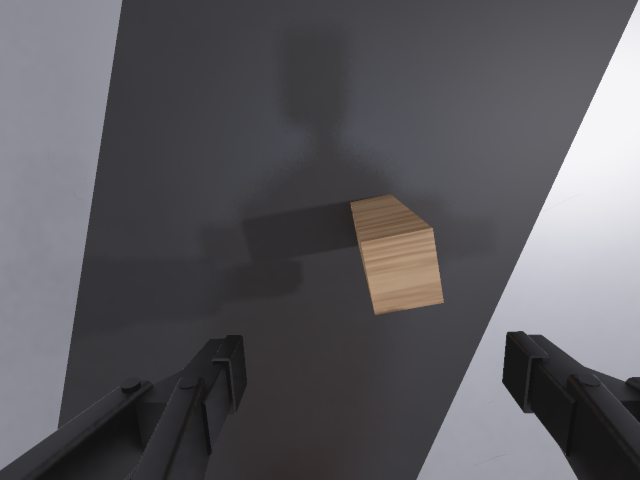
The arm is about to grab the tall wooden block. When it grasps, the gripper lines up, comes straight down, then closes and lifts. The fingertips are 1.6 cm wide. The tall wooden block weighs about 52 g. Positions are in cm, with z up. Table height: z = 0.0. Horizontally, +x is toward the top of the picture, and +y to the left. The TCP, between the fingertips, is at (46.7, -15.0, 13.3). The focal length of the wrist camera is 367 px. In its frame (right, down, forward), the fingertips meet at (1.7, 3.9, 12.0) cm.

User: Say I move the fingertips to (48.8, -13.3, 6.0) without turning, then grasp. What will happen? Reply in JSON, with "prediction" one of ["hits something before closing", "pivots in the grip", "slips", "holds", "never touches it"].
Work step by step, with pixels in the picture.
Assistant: Open fingertips: (244, 244) and (409, 240)
Their height above the table: 6.0 cm
Way in: a finger hits the tall wooden block at (435, 248).
Answer: {"prediction": "hits something before closing"}
